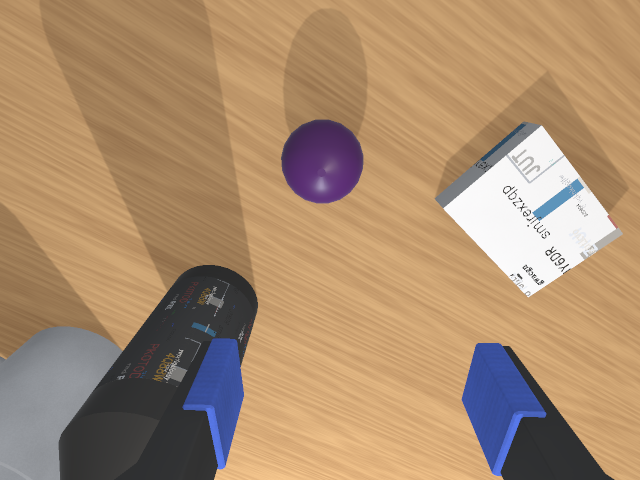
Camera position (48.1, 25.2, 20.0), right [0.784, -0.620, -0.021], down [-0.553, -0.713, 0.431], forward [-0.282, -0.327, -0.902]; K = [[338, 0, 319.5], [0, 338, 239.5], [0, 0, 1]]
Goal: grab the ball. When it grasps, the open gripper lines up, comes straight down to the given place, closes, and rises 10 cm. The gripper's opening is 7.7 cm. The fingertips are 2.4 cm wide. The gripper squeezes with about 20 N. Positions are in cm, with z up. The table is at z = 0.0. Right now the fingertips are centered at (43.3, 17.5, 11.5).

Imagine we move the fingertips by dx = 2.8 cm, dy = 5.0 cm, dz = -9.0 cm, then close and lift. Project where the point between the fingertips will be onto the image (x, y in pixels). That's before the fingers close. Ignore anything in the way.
(327, 150)

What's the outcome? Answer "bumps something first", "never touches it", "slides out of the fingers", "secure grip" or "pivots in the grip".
secure grip
